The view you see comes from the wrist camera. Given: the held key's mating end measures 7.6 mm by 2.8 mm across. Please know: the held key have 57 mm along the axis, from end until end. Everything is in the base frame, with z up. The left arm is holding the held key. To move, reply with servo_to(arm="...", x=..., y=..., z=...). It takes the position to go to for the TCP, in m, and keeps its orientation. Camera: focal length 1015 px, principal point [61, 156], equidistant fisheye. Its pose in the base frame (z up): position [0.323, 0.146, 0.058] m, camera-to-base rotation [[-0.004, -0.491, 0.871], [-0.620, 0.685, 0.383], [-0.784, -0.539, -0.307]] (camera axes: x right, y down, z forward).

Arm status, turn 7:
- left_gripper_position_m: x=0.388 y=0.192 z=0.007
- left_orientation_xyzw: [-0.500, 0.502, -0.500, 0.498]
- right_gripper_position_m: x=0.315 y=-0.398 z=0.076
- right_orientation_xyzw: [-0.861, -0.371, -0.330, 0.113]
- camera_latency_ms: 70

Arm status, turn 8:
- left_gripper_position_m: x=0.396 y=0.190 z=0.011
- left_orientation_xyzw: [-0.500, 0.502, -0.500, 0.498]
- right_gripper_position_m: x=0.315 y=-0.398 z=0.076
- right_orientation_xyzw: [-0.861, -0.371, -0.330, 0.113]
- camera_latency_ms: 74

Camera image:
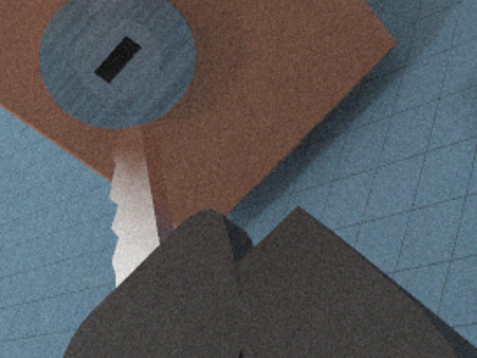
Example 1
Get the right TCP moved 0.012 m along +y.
servo_to(arm="right", x=0.315, y=-0.386, z=0.076)
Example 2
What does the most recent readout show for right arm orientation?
[-0.861, -0.371, -0.330, 0.113]
